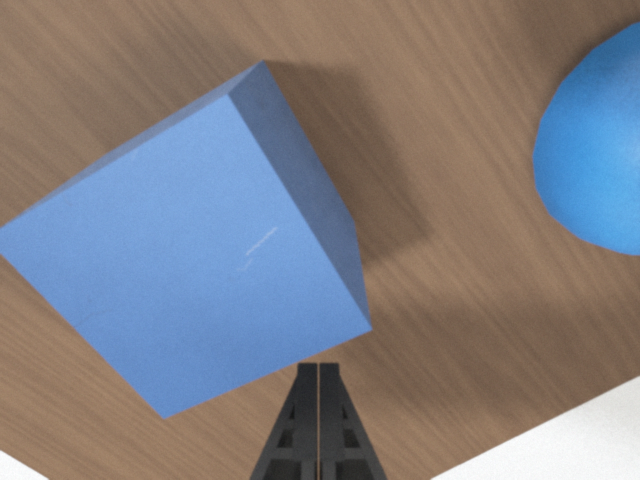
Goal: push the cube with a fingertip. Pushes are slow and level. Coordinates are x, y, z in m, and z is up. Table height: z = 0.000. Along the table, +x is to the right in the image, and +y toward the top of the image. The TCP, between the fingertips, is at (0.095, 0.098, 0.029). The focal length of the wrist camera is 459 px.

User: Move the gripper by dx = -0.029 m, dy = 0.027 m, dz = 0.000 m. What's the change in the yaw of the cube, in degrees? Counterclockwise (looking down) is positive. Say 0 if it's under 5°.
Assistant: -26
